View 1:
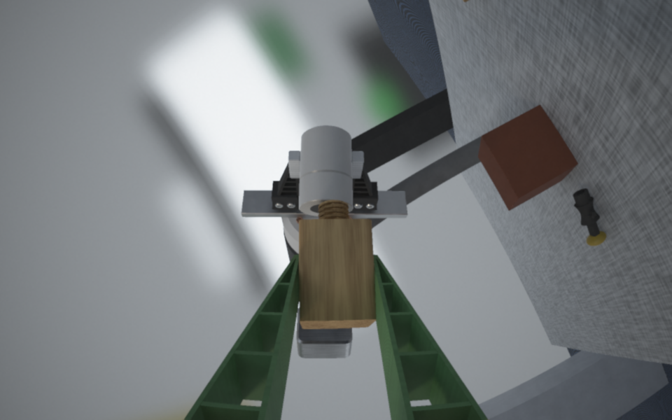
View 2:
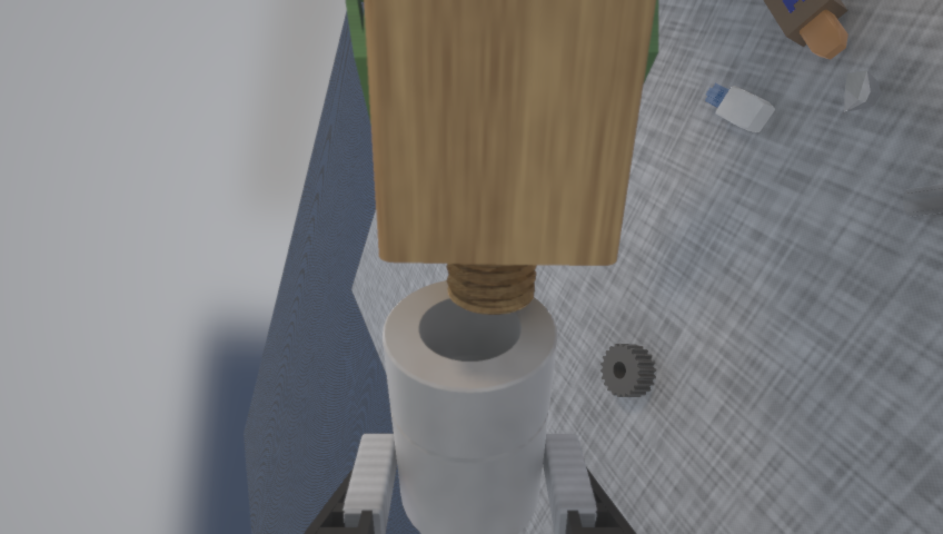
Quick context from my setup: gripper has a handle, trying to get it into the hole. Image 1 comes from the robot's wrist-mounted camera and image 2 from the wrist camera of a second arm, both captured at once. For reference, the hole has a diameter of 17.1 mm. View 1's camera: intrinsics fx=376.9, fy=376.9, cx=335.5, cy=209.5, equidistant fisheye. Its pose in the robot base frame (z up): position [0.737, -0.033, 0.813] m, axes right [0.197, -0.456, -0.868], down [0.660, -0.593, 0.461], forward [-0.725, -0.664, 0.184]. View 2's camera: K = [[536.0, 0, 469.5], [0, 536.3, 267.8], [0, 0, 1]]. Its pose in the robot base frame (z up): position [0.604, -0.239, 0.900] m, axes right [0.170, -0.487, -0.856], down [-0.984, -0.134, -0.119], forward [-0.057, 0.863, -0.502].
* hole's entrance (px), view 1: (325, 209)
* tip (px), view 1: (333, 205)
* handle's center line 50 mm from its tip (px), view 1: (336, 302)
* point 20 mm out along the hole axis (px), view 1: (325, 245)
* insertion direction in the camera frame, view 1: [-0.01, -0.95, 0.31]
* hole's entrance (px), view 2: (470, 326)
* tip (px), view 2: (490, 292)
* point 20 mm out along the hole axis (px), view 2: (470, 219)
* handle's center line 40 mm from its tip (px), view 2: (500, 52)
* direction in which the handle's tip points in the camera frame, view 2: [-0.02, 0.89, 0.46]
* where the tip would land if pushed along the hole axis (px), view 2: (490, 297)
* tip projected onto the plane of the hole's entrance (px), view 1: (333, 204)
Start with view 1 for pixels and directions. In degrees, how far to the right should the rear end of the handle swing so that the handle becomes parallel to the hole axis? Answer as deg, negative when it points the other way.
-1.2
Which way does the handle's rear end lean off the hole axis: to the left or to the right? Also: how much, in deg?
right, 1.2°
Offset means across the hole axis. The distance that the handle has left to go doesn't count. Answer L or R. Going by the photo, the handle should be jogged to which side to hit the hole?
L
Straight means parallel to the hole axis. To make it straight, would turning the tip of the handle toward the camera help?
Yes
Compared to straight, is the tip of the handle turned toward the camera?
No
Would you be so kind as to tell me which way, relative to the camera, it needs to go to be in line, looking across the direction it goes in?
Away from the camera
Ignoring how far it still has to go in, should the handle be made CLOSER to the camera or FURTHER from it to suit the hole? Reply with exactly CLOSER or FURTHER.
FURTHER
